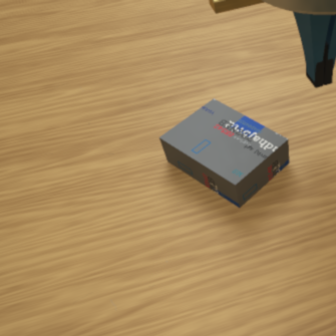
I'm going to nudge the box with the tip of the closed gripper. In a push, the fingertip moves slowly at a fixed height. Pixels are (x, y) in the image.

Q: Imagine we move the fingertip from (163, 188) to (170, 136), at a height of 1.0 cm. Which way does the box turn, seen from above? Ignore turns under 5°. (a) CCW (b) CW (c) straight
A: b
